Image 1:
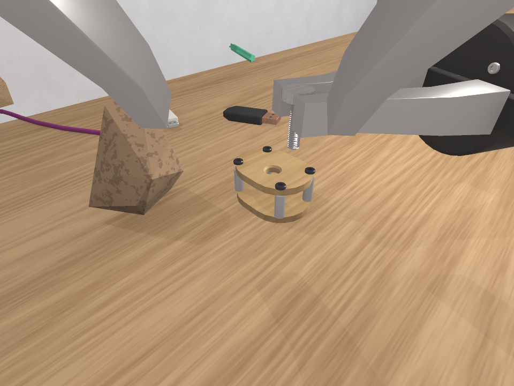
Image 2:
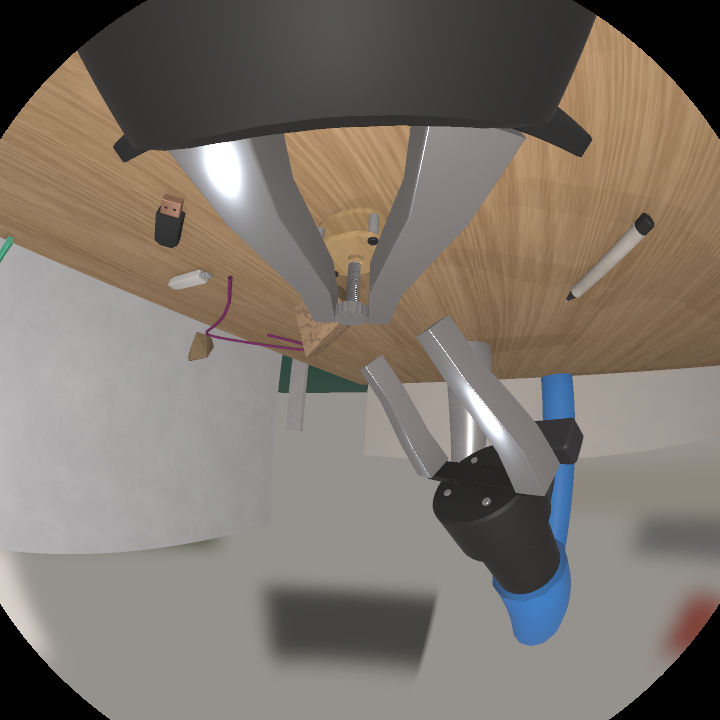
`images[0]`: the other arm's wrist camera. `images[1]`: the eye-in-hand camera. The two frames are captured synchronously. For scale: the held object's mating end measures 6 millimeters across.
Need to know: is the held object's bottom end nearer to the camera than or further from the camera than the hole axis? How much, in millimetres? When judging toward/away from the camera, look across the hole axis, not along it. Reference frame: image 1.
further, 4.0 mm
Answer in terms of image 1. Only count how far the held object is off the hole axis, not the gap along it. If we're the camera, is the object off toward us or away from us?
away from us
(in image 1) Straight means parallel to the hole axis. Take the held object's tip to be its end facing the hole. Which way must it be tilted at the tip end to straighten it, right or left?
right
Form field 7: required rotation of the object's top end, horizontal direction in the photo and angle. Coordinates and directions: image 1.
Left, 2°
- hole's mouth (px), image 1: [272, 169]
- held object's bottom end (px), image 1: [293, 147]
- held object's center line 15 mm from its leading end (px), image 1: [296, 117]
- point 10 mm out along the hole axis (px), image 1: [273, 151]
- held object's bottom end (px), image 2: [354, 264]
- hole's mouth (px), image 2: [356, 259]
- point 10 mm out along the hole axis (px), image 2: [354, 275]
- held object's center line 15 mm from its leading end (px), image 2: [352, 291]
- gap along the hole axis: 10.7 mm
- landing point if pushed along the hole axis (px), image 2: [356, 247]
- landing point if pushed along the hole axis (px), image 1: [291, 166]
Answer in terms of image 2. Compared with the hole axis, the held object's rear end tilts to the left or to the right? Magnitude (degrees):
right, 1 deg
